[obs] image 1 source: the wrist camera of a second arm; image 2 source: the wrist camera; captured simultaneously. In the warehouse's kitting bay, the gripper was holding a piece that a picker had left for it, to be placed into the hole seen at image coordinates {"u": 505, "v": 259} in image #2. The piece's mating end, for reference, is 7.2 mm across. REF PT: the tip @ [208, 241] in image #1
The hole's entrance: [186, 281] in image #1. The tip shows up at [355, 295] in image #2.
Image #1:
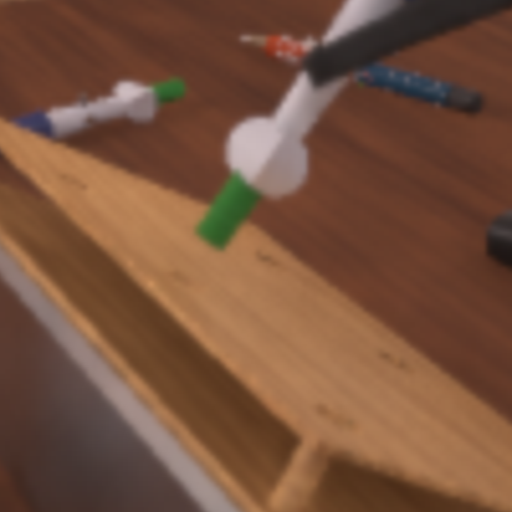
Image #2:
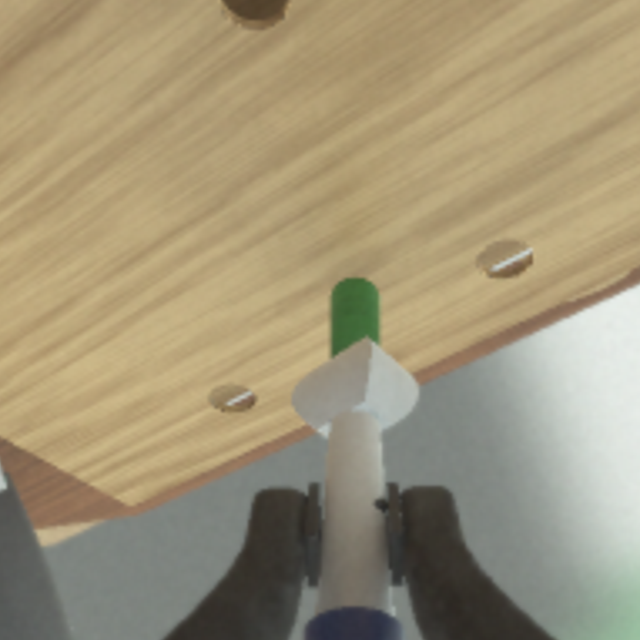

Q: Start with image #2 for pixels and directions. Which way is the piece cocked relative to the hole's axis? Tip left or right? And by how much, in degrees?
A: 0 deg
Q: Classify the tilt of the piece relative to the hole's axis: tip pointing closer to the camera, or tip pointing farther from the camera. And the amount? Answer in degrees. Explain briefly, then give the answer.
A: If it were straight, the piece would be seen about 49° from end-on
It's seen about 42° from end-on
Its rear end leans 49 - 42 = 7° closer to the camera, so its tip points farther from the camera
So: Farther, 7 deg
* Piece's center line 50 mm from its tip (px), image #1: [358, 27]
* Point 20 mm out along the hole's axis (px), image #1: [236, 186]
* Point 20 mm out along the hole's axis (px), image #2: [515, 367]
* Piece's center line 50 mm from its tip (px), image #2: [354, 571]
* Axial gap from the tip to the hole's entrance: 5.4 mm
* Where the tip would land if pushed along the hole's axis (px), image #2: [354, 267]
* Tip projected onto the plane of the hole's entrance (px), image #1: [196, 264]
